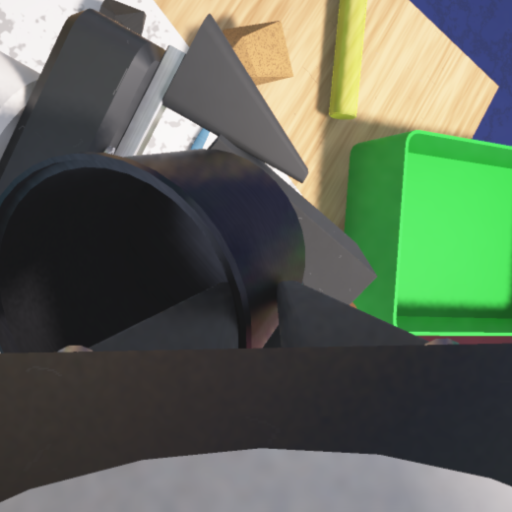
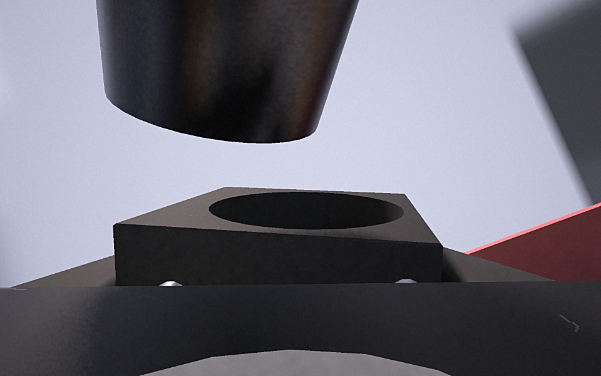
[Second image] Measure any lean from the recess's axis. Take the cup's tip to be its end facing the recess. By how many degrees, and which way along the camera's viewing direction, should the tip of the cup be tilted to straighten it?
21° toward the camera
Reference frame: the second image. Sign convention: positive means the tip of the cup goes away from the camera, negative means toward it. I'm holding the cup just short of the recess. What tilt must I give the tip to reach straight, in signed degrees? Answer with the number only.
-21
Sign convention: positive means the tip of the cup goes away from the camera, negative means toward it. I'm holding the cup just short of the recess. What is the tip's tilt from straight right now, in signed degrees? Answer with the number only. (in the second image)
21
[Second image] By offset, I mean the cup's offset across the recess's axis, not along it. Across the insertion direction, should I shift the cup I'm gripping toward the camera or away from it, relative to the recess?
I should shift it away from the camera.
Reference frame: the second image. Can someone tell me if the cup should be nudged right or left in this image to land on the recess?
It should be nudged right.
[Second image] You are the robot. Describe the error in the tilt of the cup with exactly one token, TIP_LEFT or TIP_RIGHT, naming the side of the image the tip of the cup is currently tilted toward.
TIP_LEFT
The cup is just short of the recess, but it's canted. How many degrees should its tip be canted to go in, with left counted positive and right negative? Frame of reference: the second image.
-10°
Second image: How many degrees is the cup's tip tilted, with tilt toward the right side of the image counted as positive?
-10°
